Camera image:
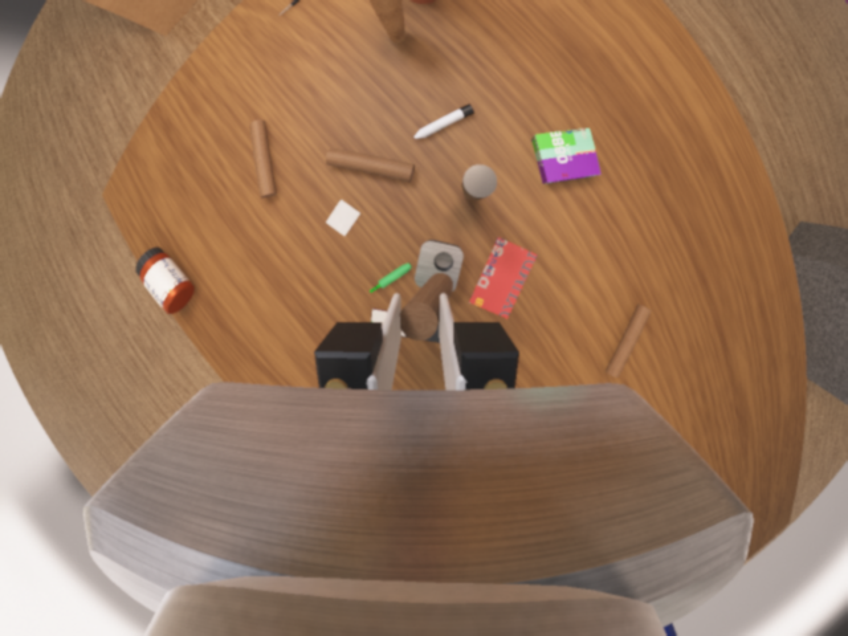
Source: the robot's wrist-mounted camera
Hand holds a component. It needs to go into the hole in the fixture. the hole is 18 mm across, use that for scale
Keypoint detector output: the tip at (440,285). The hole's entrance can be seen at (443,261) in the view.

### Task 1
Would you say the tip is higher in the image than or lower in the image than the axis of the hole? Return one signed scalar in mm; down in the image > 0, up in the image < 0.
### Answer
6.5
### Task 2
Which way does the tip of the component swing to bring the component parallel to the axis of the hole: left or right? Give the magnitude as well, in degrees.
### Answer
Left, 5°
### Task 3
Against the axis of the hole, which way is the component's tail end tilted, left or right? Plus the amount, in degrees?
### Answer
Left, 5°
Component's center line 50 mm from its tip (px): (429,303)
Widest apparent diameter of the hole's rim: 20 px
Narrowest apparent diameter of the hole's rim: 20 px
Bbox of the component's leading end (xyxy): [427, 272, 453, 298]
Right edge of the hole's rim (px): (453,261)
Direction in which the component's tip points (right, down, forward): [0.16, -0.28, 0.95]
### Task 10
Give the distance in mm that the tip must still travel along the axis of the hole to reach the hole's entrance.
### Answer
Can't tell exactly from nearly end-on: probably 72 to 103 mm. A look from the side would settle it.
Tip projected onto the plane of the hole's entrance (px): (442,268)
